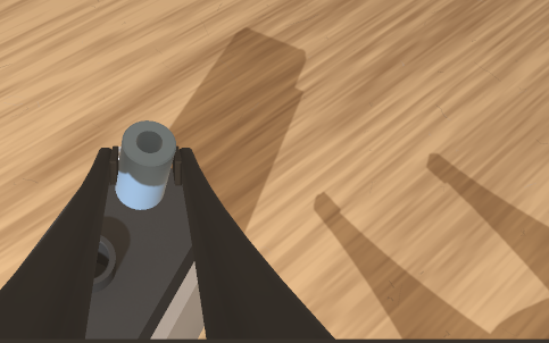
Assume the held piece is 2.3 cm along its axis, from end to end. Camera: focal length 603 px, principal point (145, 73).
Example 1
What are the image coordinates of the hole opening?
(88, 258)
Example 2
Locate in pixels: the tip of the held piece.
(139, 187)
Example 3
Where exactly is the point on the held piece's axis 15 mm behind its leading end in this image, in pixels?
(145, 158)
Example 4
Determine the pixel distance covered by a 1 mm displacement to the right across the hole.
2.8
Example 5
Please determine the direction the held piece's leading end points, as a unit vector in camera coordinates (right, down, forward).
[-0.11, 0.65, 0.75]
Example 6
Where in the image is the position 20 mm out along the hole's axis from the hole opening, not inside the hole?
(84, 233)
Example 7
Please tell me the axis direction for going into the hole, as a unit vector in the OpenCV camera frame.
[0.00, 0.65, 0.76]
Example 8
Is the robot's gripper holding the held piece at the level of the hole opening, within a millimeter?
no
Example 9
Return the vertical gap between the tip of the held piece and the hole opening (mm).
55.4
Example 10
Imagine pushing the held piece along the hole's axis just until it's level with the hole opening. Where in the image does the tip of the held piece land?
(141, 267)
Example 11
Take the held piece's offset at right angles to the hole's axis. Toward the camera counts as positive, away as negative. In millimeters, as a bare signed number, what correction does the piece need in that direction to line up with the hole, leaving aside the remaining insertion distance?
-5.5
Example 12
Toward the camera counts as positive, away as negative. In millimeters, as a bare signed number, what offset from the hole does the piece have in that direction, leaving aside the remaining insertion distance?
5.5
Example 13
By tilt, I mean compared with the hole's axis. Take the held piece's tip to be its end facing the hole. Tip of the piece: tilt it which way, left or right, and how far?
6° to the right
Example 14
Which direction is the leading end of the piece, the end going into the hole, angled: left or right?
left
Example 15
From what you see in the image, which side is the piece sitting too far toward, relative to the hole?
The right
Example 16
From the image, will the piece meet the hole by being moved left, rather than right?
Yes
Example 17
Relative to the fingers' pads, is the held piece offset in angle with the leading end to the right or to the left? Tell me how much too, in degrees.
7° left
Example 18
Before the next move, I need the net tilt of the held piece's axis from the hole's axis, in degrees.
7
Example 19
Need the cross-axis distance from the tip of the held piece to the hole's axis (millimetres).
19.0
